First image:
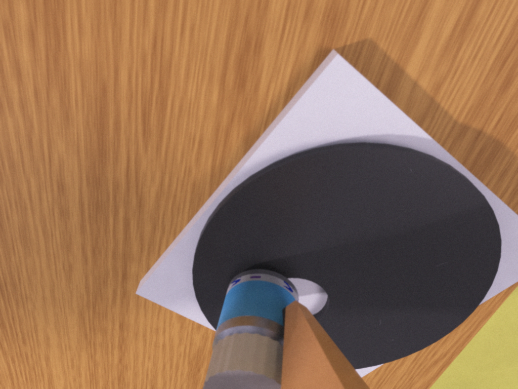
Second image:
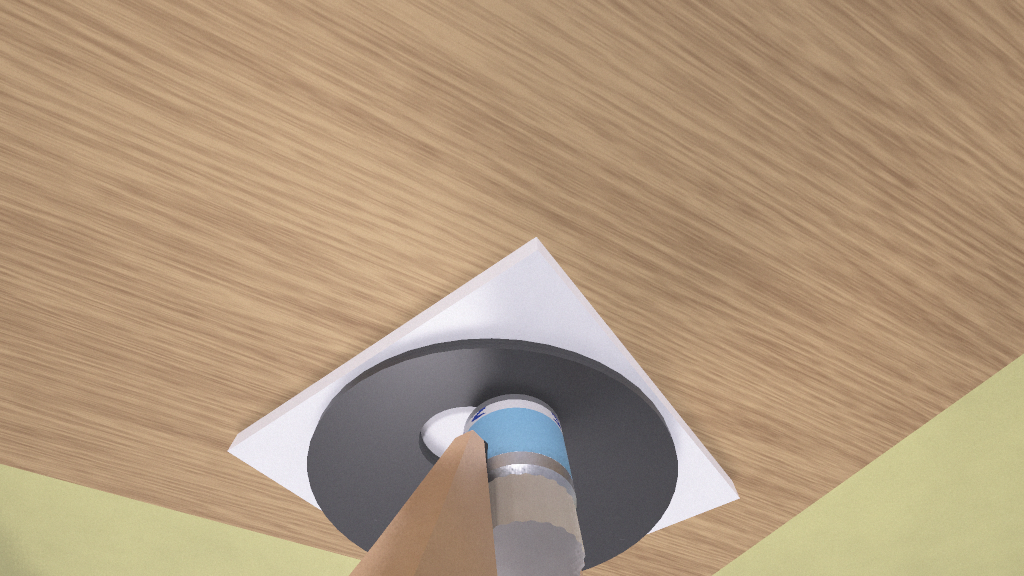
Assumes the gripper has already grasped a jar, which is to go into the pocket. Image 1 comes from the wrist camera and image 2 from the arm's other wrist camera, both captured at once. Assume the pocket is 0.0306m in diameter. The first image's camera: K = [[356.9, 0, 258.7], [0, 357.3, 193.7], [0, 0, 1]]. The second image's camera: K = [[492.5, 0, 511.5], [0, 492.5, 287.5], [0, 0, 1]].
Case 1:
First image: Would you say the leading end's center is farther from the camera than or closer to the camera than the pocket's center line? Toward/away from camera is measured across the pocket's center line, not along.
Closer
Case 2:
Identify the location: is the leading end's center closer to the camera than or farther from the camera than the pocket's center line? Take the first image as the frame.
Closer
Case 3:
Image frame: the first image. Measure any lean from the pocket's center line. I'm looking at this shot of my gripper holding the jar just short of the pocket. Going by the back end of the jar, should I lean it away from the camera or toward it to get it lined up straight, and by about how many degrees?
Away from the camera, 2°
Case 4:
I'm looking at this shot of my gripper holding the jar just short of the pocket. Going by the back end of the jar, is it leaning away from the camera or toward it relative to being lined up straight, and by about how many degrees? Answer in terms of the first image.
Toward the camera, 2°
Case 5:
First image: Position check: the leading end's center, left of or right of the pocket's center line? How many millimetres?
Left, 10.6 mm
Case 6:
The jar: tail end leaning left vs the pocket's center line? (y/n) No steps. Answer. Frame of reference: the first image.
Yes
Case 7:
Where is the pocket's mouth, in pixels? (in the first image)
[291, 305]
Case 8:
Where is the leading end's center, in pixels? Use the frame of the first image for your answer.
[263, 292]
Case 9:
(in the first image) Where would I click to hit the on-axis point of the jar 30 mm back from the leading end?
[252, 363]
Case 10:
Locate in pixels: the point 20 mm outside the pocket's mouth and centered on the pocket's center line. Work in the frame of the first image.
[295, 350]
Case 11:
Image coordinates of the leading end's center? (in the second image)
[511, 428]
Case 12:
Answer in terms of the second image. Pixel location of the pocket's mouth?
[470, 443]
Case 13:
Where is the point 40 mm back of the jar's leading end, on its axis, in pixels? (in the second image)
[523, 560]
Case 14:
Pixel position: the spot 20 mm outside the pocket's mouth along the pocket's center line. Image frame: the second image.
[465, 505]
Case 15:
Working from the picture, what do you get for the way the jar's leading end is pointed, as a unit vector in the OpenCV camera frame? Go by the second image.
[-0.06, -0.43, 0.90]
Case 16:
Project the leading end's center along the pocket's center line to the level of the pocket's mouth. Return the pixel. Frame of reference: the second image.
[511, 424]
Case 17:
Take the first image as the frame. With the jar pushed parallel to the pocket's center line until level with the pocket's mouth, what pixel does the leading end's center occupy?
[263, 288]
